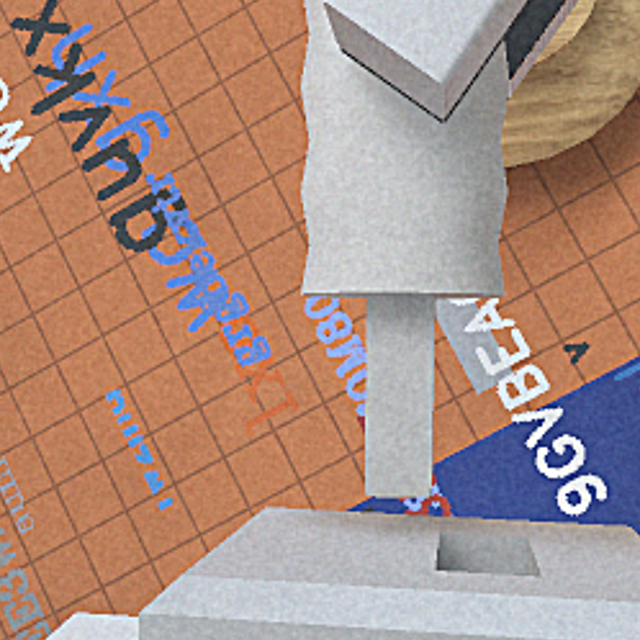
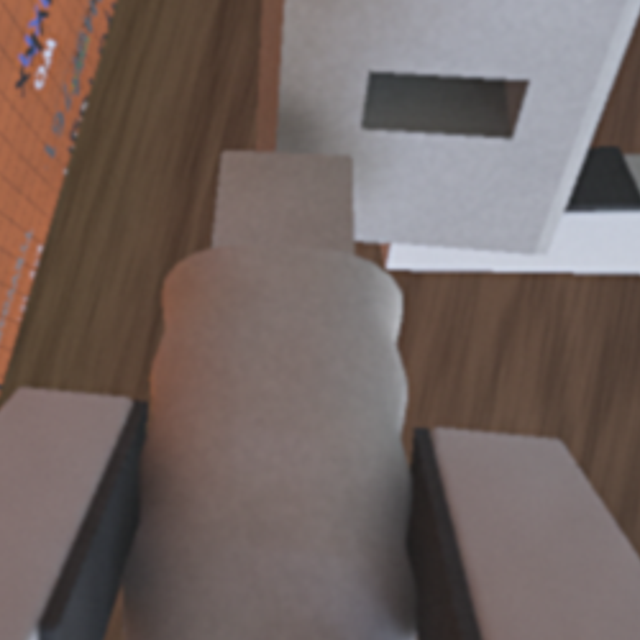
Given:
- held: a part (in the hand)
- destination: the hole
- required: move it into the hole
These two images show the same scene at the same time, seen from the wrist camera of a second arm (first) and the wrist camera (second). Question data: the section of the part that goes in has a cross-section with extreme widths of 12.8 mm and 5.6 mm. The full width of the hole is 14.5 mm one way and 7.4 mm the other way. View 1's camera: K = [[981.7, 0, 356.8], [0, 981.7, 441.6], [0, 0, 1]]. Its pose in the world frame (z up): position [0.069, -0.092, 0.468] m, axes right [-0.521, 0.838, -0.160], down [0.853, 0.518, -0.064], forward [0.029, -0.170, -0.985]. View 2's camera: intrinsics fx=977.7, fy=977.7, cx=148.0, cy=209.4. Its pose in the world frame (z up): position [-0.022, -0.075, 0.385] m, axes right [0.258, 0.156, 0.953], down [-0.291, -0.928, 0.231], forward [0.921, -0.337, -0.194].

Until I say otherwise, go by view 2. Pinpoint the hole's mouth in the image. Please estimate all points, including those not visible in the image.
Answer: (442, 105)

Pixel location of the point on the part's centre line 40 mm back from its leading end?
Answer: (268, 560)

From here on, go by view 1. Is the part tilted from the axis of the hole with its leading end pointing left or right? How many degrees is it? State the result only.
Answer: Right, 2 degrees

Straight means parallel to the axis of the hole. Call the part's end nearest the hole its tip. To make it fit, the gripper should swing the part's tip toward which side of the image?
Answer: Left

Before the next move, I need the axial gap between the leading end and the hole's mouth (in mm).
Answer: 2.9 mm

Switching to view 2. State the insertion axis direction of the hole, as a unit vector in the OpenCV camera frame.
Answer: [0.15, -0.72, 0.67]

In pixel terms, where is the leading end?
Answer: (285, 171)

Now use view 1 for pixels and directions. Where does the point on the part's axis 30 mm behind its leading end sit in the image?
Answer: (405, 147)

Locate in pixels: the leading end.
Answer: (400, 485)

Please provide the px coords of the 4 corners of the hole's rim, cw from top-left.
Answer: (439, 532), (527, 537), (542, 576), (435, 570)

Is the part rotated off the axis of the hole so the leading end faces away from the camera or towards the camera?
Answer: Away

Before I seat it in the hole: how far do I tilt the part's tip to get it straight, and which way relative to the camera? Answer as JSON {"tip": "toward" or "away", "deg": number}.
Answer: {"tip": "toward", "deg": 2}

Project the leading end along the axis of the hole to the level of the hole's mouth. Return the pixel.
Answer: (399, 516)

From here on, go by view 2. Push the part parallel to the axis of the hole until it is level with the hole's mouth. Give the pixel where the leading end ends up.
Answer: (287, 152)

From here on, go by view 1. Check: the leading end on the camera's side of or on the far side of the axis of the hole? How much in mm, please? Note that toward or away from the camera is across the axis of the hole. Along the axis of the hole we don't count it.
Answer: Far side, 14.3 mm

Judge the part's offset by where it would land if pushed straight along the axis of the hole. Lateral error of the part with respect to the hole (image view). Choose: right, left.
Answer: Left

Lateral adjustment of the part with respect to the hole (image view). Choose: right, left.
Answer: Right

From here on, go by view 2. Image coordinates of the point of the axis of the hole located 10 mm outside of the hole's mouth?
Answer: (447, 179)

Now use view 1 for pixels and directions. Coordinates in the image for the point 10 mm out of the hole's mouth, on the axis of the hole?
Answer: (492, 422)

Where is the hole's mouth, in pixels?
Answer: (485, 552)

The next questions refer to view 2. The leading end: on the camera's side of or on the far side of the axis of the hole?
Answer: Far side

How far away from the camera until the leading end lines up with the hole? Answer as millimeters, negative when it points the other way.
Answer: -6.0
